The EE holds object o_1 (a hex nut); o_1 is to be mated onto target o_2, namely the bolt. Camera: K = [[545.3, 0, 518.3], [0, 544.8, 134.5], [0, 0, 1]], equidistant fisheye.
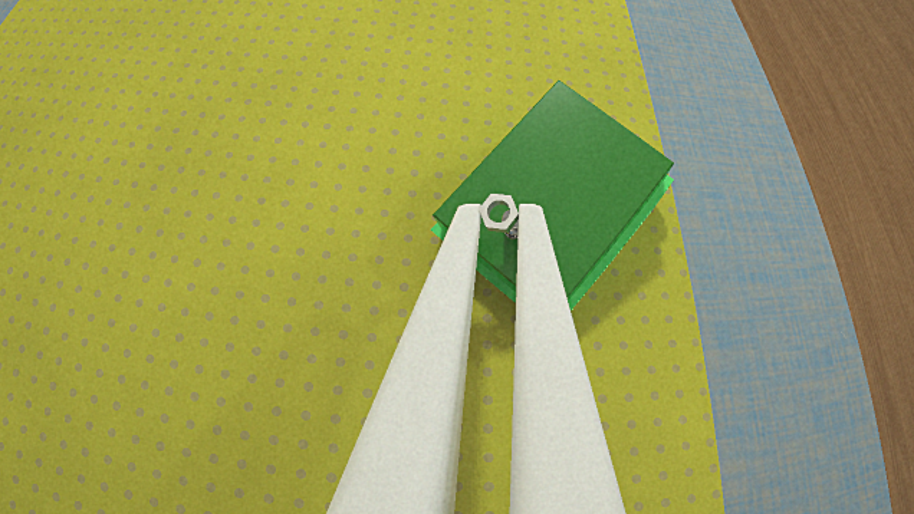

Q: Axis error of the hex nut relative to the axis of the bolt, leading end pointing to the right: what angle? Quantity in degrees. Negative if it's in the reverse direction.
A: 3

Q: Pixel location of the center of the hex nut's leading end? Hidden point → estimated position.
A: (500, 215)

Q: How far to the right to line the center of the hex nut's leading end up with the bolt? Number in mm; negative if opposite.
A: 2.9

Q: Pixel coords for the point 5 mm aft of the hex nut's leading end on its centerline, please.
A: (498, 211)

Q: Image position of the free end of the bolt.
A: (511, 219)

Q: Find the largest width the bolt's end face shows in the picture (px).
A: 20

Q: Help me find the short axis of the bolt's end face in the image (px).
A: 19

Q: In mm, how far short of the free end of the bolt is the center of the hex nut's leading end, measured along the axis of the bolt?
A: 3.8 mm

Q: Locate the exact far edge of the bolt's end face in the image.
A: (509, 209)

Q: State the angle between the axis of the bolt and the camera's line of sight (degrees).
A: 16

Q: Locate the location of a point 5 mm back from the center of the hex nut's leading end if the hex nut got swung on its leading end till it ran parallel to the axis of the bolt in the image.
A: (499, 210)
